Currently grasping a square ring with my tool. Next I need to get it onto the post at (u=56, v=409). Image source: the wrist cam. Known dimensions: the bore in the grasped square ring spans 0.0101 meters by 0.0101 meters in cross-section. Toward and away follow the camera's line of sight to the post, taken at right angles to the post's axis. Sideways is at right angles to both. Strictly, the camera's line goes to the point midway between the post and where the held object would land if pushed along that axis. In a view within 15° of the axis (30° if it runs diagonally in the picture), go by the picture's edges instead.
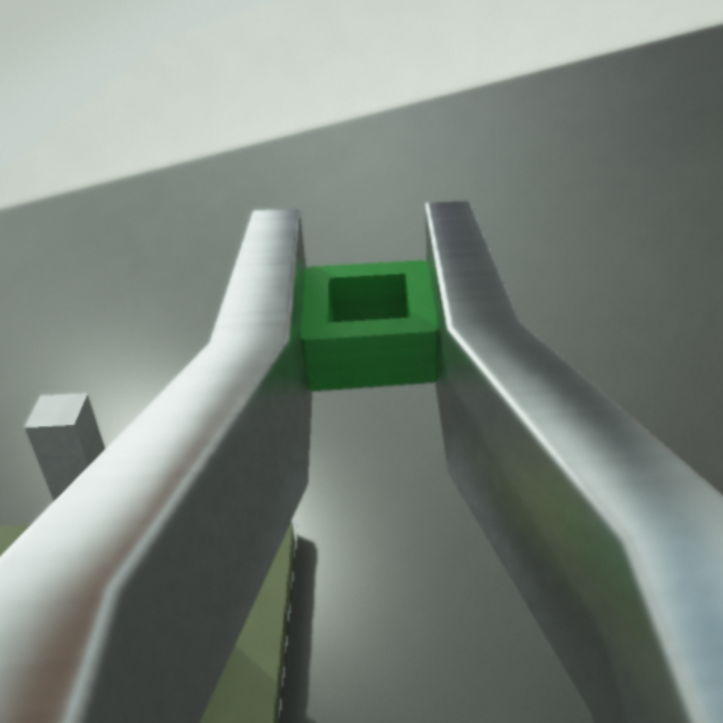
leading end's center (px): x=371, y=348
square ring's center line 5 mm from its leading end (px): x=369, y=318
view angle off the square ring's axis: 52 degrees
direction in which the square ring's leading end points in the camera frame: [-0.01, 0.83, 0.56]

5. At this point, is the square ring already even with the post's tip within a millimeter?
no
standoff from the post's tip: 7.6 mm
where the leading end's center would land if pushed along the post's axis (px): x=374, y=392
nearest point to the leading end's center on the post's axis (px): x=40, y=365

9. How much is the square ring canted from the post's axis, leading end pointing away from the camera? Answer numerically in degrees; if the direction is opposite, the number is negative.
0

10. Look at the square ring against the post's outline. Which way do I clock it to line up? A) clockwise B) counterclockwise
A

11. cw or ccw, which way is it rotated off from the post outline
ccw

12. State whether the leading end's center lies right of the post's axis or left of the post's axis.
right

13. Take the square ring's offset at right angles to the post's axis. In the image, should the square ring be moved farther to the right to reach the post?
No
